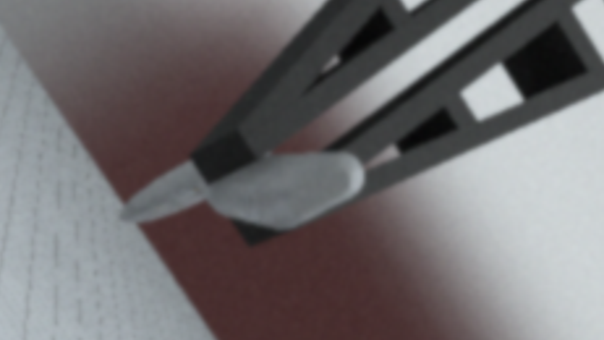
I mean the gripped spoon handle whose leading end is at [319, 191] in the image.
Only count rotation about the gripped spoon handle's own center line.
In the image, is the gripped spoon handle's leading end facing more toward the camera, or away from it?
toward
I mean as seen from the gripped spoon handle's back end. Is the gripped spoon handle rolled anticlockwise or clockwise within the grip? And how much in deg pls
6.5° anticlockwise
